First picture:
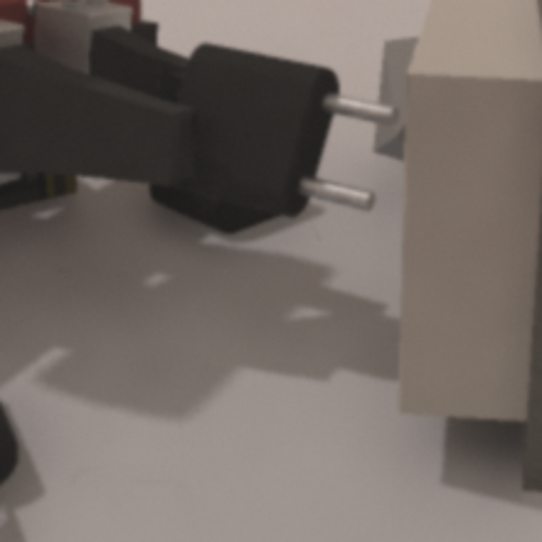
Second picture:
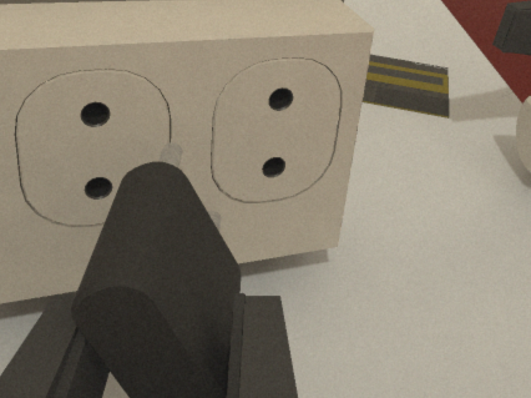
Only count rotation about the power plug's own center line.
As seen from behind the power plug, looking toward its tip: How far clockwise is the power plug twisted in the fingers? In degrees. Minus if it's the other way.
-24.7
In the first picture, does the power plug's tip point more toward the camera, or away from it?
Toward
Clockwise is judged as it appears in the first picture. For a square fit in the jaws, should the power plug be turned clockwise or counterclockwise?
Counterclockwise
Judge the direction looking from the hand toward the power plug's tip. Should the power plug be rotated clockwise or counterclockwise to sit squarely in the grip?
Clockwise
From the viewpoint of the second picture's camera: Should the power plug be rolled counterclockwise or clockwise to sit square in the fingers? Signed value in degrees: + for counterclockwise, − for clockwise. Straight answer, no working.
-24.7
